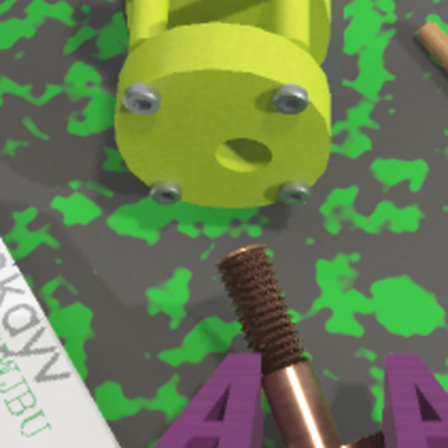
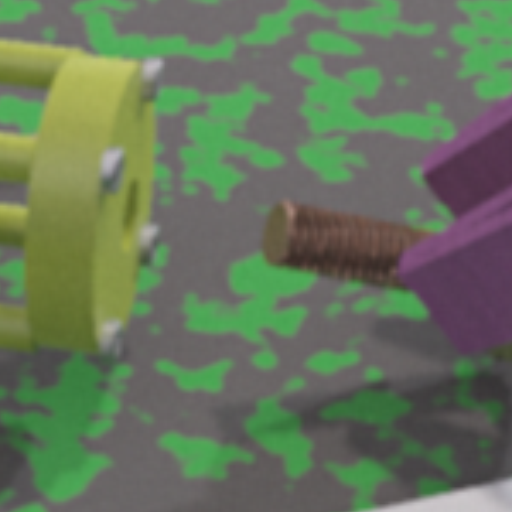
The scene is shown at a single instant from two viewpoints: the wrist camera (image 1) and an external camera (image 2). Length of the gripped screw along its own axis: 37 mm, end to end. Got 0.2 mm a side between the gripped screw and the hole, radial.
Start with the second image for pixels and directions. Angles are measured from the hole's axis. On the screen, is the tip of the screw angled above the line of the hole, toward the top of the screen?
Yes

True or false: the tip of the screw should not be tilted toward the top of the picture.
True

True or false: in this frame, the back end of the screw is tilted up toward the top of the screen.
False

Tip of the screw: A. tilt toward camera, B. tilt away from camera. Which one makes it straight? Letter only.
B

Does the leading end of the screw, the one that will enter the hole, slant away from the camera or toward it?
toward

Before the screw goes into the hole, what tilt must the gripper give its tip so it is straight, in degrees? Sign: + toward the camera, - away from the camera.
-28°
